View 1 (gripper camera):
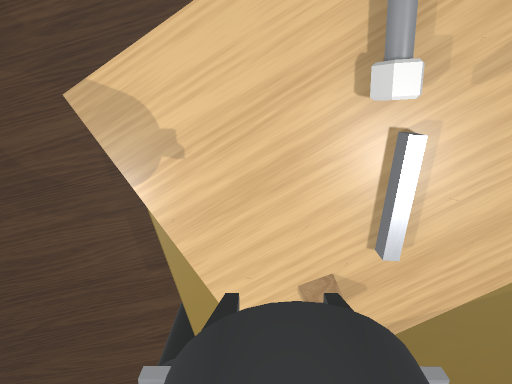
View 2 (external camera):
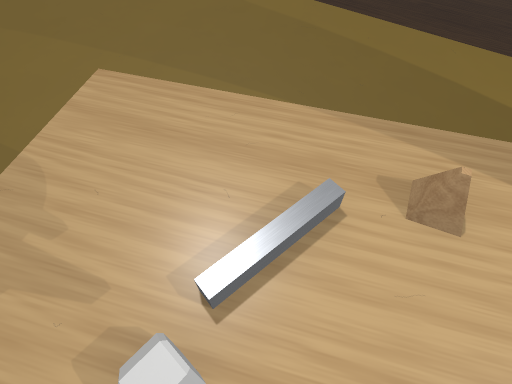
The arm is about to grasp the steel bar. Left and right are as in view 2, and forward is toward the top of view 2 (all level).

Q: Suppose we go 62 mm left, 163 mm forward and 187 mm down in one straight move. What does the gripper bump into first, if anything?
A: The steel bar
